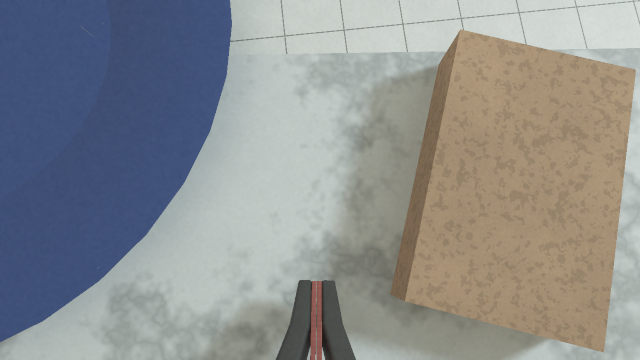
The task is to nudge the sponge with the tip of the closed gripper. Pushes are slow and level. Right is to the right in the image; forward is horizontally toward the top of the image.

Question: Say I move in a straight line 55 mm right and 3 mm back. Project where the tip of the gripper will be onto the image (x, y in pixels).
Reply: [474, 301]

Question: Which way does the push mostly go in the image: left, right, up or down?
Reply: right

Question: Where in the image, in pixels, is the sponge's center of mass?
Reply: [508, 186]

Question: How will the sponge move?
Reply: It slides, and turns counterclockwise by about 20° (seen from above).
